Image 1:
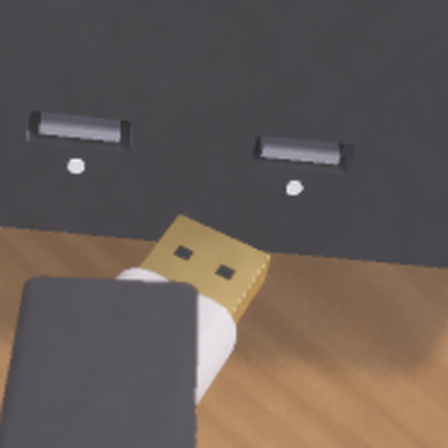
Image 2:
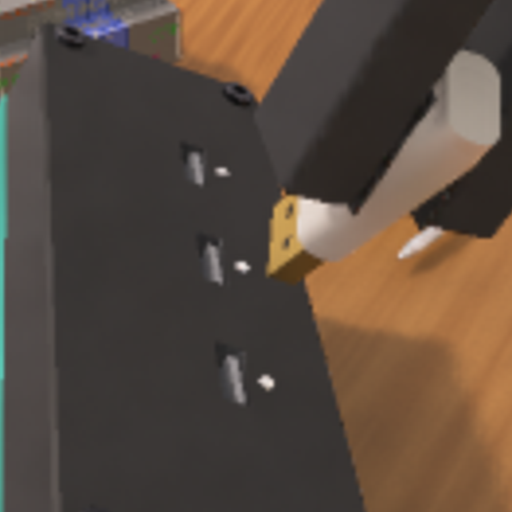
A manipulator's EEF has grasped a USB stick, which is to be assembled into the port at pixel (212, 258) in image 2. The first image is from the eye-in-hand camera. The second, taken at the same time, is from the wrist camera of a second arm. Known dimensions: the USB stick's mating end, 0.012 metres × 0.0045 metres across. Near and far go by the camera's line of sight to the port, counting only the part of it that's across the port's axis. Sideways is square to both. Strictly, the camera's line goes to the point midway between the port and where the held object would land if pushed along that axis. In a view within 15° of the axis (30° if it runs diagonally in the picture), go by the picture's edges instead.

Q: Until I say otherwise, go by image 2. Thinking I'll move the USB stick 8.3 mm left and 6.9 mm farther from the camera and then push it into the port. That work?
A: No. Swing the USB stick's rear end 11.7° left and 25.4° farther from the camera, pivoting on its tip. Then make that move, and slide it straight in.
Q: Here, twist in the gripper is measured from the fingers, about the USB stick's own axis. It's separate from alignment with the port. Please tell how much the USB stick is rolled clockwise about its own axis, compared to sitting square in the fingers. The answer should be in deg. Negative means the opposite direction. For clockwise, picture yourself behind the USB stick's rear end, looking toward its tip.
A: 8.0
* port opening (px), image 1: (303, 155)
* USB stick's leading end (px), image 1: (222, 247)
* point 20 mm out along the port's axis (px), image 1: (319, 273)
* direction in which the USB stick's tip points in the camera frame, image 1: [0.43, -0.61, 0.66]
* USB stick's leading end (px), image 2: (283, 245)
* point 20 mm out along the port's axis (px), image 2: (268, 161)
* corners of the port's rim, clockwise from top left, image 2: (194, 231), (221, 239), (230, 287), (203, 278)
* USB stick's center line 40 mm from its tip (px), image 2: (433, 128)
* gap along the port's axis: 12.5 mm
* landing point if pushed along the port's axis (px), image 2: (246, 305)
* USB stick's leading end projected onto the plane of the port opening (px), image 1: (217, 175)
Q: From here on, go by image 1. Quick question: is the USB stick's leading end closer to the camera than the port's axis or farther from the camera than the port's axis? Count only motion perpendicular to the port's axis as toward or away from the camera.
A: farther
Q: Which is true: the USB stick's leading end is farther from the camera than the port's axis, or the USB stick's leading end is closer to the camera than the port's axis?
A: farther
